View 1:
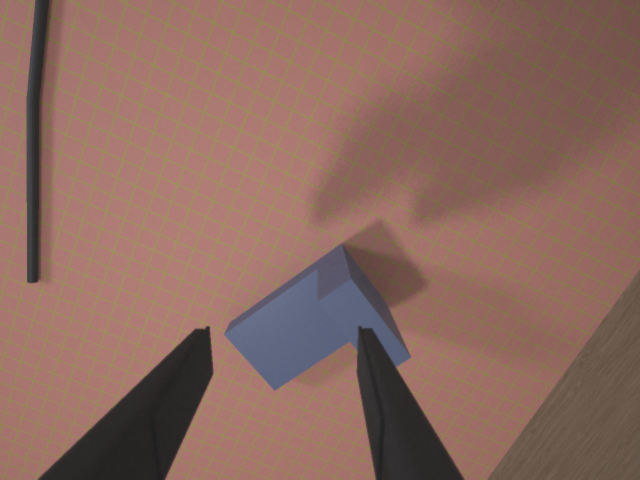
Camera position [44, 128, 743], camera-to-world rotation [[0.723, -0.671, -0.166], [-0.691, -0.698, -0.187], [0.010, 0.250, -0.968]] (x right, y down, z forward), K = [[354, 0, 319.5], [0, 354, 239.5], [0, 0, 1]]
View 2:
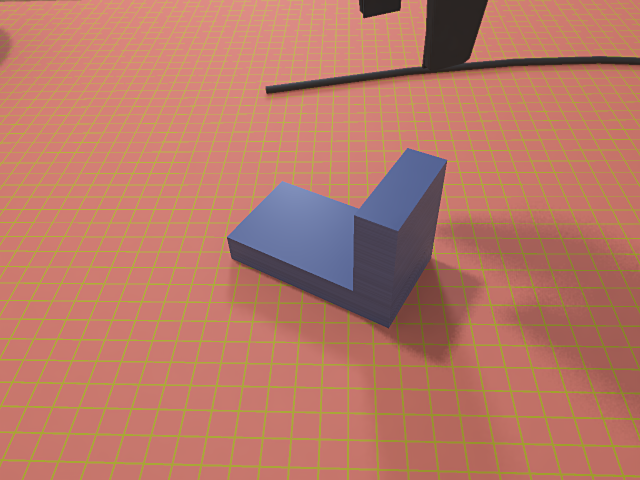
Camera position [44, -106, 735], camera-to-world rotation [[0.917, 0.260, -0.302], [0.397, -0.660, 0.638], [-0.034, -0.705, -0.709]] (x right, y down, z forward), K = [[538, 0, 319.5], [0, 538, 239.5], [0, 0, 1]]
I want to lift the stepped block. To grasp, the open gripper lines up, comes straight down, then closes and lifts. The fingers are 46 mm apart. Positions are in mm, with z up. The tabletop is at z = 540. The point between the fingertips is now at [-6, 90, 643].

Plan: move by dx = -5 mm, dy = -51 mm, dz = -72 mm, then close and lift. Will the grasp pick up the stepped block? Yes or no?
No
